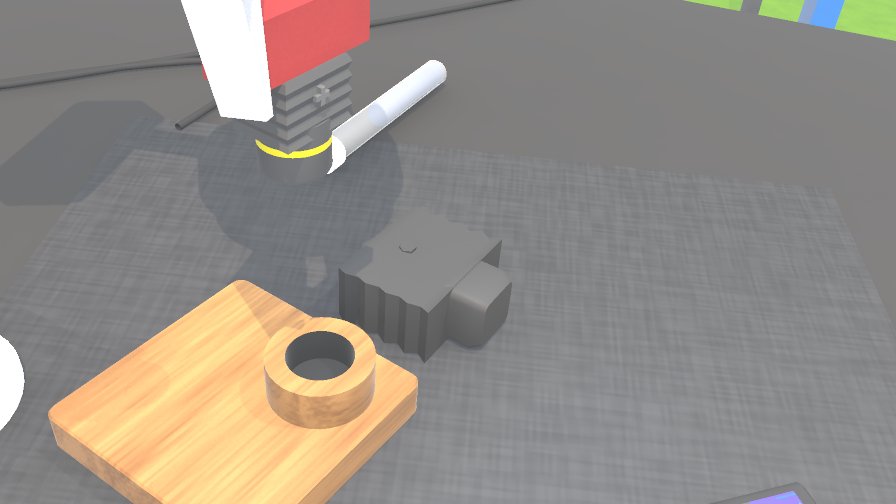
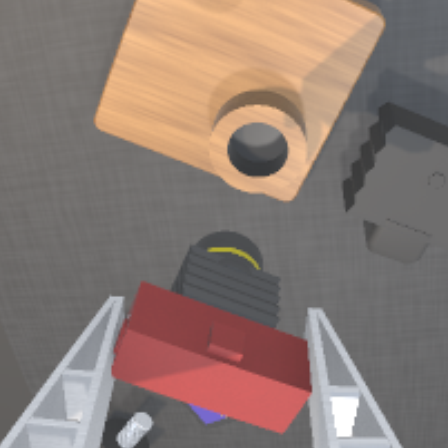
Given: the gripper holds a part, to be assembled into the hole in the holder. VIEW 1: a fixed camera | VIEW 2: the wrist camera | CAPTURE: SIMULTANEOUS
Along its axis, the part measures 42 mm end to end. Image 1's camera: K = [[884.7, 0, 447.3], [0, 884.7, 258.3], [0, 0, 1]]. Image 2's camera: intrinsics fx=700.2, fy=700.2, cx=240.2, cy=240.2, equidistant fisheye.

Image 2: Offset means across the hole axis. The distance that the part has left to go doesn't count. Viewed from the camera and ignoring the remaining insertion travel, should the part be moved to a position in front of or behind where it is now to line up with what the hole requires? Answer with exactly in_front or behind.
behind

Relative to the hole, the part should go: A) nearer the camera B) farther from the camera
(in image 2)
B

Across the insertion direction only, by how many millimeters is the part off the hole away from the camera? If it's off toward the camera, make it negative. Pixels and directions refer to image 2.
-2.7 mm

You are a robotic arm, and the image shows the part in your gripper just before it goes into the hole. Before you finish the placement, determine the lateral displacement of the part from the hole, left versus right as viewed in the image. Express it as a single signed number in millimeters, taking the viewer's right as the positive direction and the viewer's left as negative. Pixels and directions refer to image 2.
-4.8 mm
